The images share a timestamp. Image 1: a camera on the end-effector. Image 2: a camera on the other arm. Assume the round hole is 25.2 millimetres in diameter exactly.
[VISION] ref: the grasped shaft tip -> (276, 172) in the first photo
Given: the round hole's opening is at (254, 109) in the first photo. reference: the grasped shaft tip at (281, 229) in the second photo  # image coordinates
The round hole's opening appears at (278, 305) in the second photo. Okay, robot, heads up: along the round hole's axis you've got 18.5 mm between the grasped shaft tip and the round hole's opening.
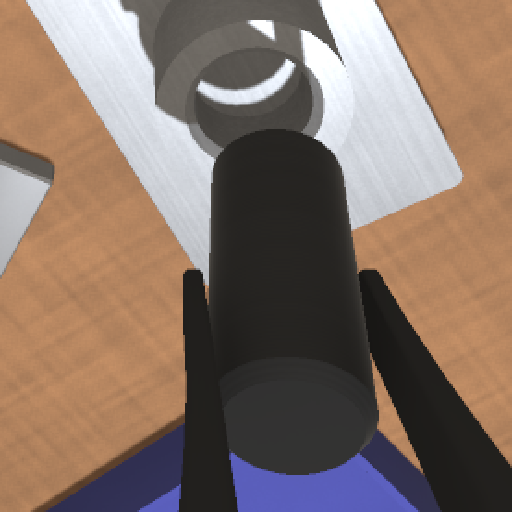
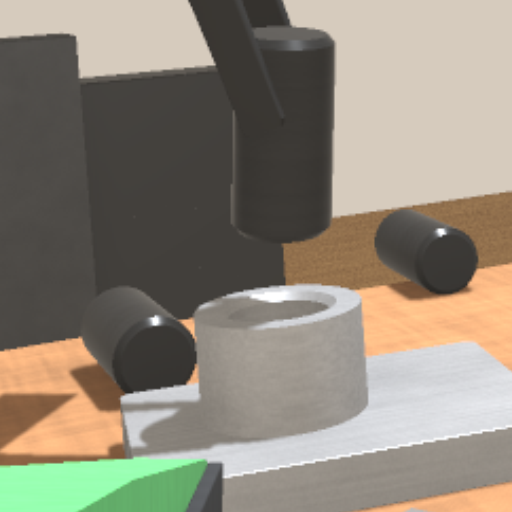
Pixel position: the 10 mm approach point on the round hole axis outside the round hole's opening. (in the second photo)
(275, 265)

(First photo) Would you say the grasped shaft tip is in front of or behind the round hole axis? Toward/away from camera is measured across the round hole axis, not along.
Behind

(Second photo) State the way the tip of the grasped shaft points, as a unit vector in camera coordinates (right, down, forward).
[-0.04, 0.99, 0.15]

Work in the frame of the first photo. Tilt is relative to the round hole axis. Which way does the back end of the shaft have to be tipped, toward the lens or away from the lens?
Toward the lens

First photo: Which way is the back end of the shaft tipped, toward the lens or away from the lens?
Away from the lens

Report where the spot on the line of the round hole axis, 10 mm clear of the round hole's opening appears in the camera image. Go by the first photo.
(260, 138)

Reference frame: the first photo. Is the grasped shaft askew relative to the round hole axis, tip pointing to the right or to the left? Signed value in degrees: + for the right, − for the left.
+6

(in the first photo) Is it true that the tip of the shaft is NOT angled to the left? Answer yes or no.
yes

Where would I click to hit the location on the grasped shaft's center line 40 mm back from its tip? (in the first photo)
(288, 365)

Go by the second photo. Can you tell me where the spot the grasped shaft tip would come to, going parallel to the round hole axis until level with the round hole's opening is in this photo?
(287, 303)

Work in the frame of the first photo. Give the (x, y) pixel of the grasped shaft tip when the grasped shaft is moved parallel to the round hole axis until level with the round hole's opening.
(264, 116)

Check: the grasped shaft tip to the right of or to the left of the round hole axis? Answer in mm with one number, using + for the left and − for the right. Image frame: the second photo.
-2

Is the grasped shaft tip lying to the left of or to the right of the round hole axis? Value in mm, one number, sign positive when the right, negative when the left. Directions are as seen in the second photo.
+2

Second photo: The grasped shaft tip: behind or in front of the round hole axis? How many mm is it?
Behind, 1 mm

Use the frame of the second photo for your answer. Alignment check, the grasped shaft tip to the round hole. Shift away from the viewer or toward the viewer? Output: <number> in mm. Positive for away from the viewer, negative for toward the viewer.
-1
